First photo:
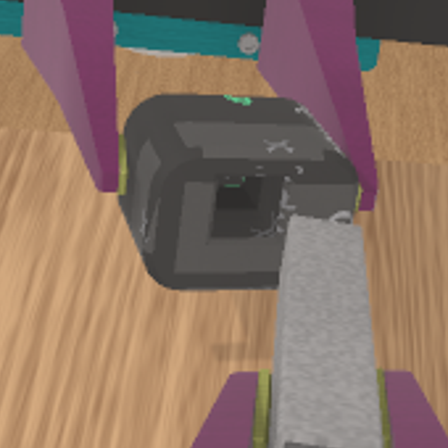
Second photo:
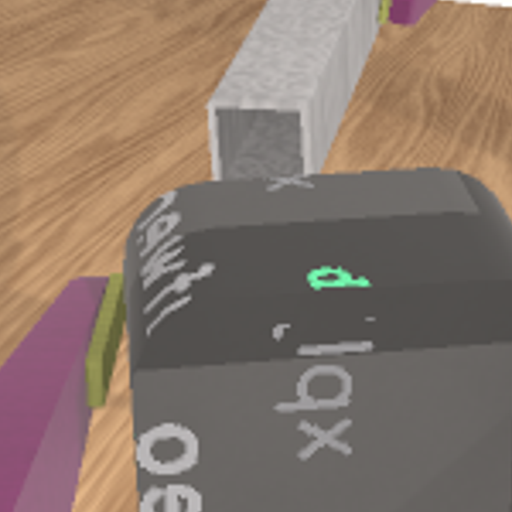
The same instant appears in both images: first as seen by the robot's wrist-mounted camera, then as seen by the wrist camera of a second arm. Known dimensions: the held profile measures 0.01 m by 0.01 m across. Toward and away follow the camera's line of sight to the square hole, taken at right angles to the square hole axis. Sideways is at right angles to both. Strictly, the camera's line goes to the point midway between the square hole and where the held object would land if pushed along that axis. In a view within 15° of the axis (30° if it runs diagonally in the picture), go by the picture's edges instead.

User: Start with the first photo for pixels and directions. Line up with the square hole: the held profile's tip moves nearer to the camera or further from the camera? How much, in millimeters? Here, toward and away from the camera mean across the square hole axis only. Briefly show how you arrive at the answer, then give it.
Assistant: The first photo: tip at [320, 254], square hole at [249, 209]
The second photo: tip at [260, 148], square hole at [332, 271]
Let g be the gap along the axis, d the offset away from the first photo's camera, and s the offset to the right in the first photo
s ≈ 5.2 mm
In the first photo it looks 10.3 mm out along the axis: 0.51 g + 0.86 d - 0.02 s = 10.3
In the second photo it looks 13.5 mm out along the axis: 0.46 g - 0.53 d + 0.72 s = 13.5
Solving: g = 20.9 mm, d = -0.3 mm
Final answer: 0.3 mm further

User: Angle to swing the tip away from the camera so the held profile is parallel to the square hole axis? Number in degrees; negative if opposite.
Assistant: -16

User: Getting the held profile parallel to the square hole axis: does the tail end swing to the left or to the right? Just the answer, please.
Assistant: Right

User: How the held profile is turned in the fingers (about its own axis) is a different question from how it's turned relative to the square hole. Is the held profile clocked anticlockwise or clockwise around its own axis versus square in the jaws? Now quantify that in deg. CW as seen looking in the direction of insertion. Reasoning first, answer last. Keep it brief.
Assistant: Across its tip, its midline runs from [284, 248] to [356, 260]
Square in the fingers, that would run from [283, 254] to [356, 254]
So it's rolled about 10° clockwise
Final answer: 10 degrees clockwise

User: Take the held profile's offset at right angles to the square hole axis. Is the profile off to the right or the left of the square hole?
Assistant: It's off to the right.

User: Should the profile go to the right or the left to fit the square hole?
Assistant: It should go to the left.
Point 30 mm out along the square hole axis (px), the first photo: [309, 309]
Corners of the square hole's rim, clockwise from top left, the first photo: [220, 178], [286, 179], [276, 240], [211, 240]
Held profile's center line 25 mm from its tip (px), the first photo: [320, 329]
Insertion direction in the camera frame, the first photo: [-0.32, -0.46, 0.83]
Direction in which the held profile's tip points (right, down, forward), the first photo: [-0.01, -0.35, 0.94]
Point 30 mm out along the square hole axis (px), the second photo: [289, 145]
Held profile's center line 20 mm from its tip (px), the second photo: [301, 64]
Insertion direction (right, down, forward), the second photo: [0.14, 0.36, -0.92]
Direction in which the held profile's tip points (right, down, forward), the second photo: [-0.19, 0.45, -0.87]
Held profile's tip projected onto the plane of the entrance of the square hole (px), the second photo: [286, 237]
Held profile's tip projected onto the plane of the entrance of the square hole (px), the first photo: [276, 189]

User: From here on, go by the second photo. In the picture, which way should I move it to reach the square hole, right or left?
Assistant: right

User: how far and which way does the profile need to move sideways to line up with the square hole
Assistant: 2.9 mm right

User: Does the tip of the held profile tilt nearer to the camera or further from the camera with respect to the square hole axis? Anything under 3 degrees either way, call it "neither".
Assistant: neither
